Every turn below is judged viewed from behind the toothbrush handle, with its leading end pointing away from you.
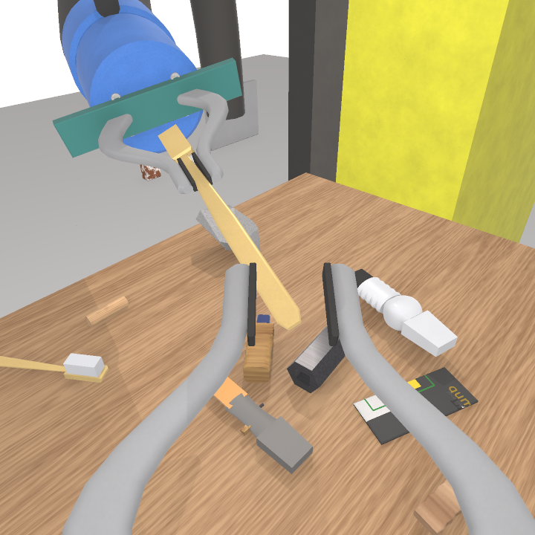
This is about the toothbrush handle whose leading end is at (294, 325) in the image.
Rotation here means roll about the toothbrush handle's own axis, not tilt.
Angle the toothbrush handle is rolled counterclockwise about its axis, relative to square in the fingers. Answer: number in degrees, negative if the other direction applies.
-13.1

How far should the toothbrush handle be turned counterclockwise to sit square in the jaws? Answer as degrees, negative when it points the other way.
13.1
